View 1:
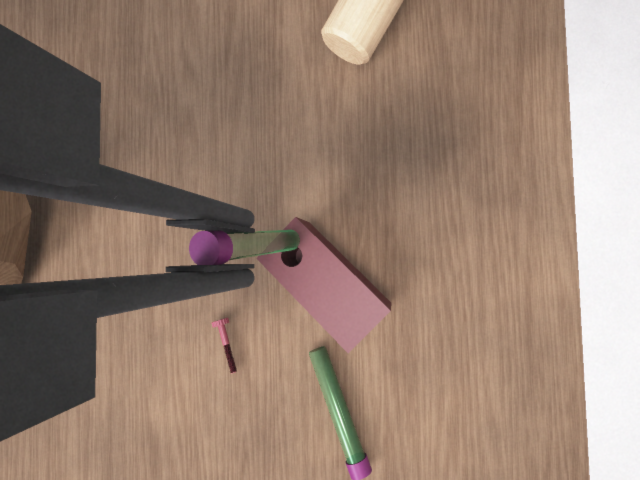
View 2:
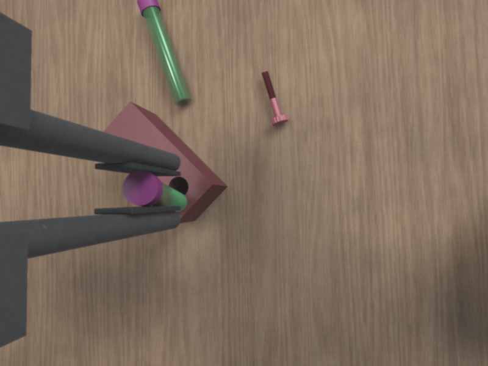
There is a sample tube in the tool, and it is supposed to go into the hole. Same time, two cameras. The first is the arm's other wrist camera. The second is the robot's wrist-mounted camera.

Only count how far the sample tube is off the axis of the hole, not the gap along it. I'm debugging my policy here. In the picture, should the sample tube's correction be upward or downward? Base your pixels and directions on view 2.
Upward
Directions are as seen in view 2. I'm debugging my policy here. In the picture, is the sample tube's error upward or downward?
Downward
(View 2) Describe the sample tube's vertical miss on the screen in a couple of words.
Too far down
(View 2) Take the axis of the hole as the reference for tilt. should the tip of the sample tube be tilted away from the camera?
no
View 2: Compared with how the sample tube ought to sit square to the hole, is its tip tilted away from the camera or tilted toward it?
Away from the camera
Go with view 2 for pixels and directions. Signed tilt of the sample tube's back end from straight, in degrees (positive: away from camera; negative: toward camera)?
-10°
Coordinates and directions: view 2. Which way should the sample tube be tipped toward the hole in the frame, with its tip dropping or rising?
rising
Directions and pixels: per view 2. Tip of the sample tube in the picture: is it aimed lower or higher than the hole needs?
lower
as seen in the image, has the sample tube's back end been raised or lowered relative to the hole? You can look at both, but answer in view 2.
it's been raised.
